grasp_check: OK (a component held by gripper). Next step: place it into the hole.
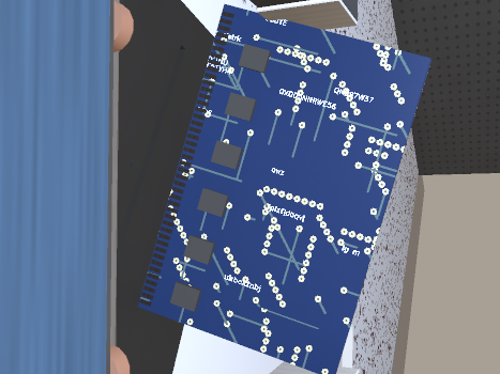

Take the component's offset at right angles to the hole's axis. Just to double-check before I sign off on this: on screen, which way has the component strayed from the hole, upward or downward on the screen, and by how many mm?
Upward, 2.9 mm

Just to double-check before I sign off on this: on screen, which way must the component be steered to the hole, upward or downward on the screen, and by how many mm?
Downward, 2.9 mm

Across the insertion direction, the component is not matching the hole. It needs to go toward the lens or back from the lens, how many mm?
Back from the lens, 0.7 mm.

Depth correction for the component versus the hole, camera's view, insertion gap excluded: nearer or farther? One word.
farther

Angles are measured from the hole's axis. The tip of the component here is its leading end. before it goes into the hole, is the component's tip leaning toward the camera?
yes

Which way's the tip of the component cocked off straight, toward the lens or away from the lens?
Toward

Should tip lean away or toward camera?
away

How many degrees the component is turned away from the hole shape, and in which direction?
20° counterclockwise

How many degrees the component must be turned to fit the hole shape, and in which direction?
20° clockwise

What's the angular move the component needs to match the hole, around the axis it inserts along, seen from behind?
20 degrees clockwise

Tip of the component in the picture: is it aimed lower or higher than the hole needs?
higher

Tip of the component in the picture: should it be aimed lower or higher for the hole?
lower

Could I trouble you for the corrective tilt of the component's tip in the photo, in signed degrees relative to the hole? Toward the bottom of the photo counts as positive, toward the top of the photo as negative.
+19°
